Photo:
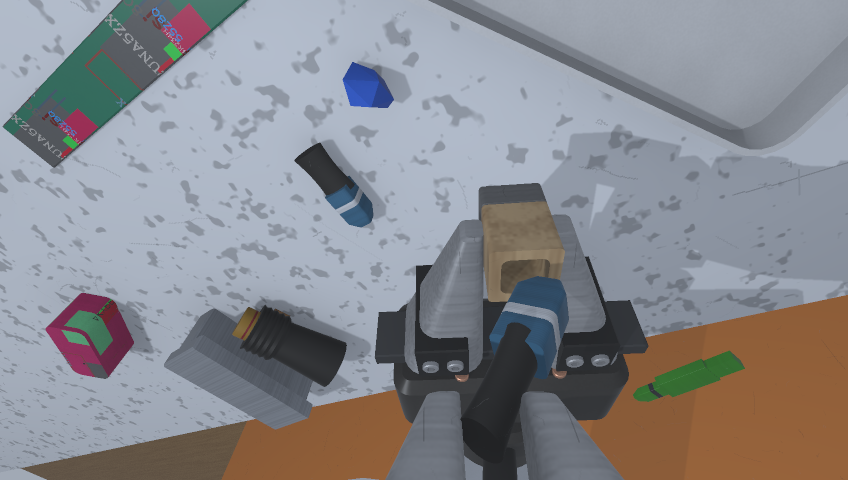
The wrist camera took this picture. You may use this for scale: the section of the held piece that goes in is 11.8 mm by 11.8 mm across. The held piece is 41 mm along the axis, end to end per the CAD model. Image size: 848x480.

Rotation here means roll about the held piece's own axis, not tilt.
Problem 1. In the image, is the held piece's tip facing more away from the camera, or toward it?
away
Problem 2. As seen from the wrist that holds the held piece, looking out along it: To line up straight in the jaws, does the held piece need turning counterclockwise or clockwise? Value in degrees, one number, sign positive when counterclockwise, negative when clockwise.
-17
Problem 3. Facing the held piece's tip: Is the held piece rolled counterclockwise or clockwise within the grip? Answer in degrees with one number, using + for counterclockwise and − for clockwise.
-17
